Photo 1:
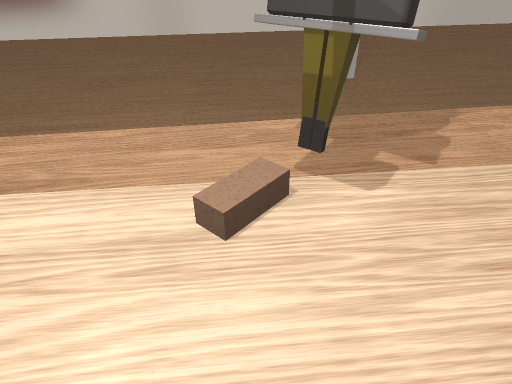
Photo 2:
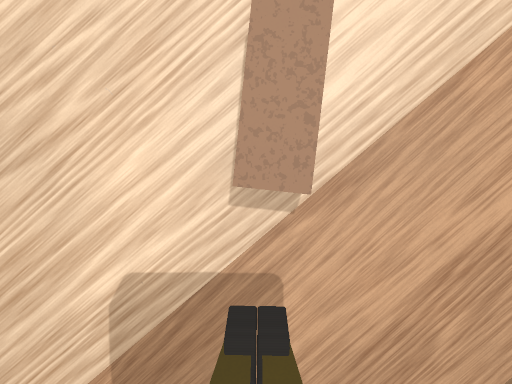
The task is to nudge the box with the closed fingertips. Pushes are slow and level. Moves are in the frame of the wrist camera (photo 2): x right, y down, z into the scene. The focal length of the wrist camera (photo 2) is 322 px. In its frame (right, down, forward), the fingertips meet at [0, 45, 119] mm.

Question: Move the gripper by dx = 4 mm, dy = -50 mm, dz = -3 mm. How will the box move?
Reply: It slides along with almost no turn.
